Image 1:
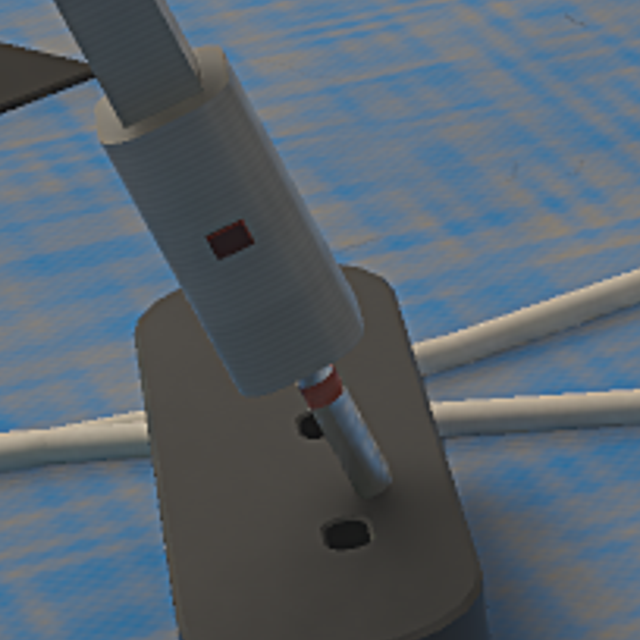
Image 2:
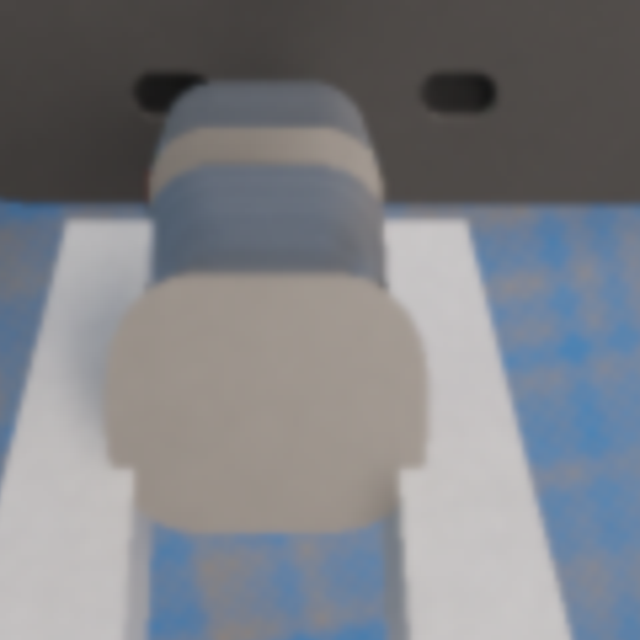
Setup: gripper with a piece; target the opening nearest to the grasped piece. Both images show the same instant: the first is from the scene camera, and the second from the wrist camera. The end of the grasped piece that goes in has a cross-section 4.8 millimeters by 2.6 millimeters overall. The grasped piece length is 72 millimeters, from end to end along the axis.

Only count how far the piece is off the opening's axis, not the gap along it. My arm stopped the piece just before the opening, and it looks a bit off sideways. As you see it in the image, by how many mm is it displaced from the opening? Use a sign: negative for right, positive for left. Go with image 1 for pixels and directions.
-2.2 mm
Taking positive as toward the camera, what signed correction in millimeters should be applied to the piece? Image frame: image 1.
+6.5 mm
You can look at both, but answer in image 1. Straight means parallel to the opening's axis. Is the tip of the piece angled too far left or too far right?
Too far right
